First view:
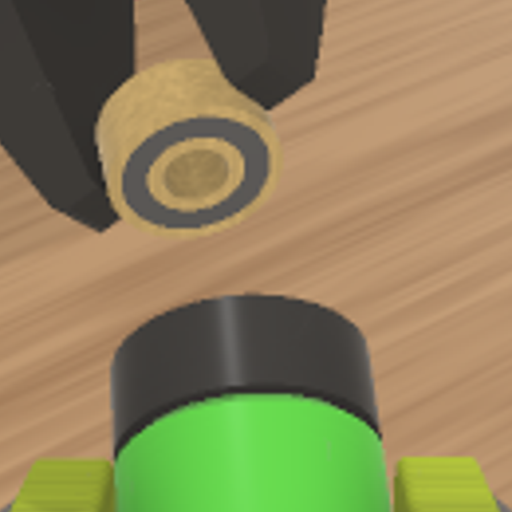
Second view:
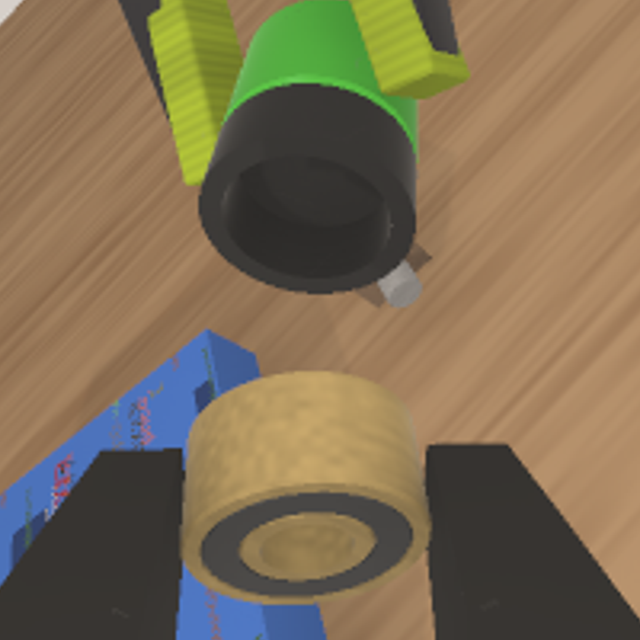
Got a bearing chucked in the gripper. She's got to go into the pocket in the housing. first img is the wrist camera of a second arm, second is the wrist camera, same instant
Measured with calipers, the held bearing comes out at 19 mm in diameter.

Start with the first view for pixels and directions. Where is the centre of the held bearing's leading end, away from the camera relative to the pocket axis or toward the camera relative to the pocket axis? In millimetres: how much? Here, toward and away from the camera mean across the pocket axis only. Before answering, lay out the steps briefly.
The first view: leading end at (196, 174), pocket at (240, 369)
The second view: leading end at (301, 440), pocket at (305, 220)
Let g be the gap along the axis, d the offset away from the first view's camera, and s the offset to the right in the first view
s ≈ -2.8 mm
In the first view it looks 21.0 mm out along the axis: 0.85 g - 0.53 d - 0.01 s = 21.0
In the second view it looks 17.8 mm out along the axis: 0.73 g + 0.5 d + 0.47 s = 17.8
Solving: g = 25.4 mm, d = 1.2 mm
=> Away, 1.2 mm
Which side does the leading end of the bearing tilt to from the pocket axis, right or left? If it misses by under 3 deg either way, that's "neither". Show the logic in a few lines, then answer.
Leading end at (196, 174)
10 mm back along its center line: (178, 115)
If it were straight, that would be at (191, 106)
The difference has a component of 13.4 px left
At about 9.05 px/mm, that's 13.4 / 9.05 = 1.5 mm
Its tail end leans asin(1.5 / 10) = 9° that way, so its leading end points right
=> Right
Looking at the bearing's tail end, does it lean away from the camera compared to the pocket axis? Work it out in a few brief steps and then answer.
Leading end at (196, 174)
10 mm back along its center line: (178, 115)
If it were straight, that would be at (191, 106)
The difference has a component of 6.7 px away from the camera
At about 6.05 px/mm, that's 6.7 / 6.05 = 1.1 mm
Its tail end leans asin(1.1 / 10) = 6° that way, so its leading end points toward the camera
=> Yes
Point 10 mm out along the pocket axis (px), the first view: (232, 284)
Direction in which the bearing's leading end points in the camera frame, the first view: [0.22, 0.80, -0.56]
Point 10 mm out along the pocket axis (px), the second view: (293, 292)
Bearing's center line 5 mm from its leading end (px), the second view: (305, 502)
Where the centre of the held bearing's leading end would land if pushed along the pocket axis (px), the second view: (331, 218)
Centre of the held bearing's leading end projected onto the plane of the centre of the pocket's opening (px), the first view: (211, 377)
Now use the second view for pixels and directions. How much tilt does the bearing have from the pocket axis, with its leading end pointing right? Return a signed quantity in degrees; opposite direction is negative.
-11
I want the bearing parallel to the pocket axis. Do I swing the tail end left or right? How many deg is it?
Left, 11 deg
